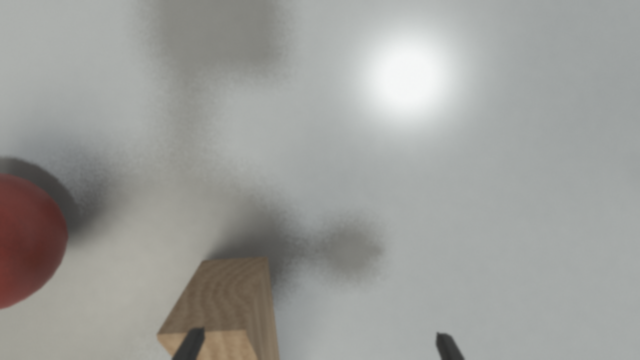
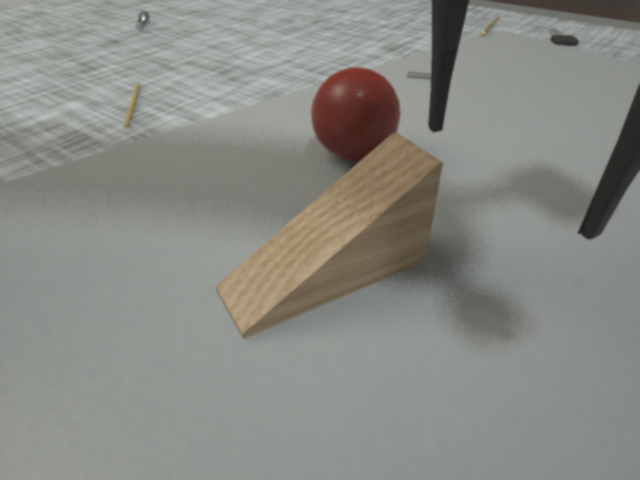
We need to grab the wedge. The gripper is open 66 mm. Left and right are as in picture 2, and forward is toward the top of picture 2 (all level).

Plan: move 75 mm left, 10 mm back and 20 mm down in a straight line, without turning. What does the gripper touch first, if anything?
Nothing
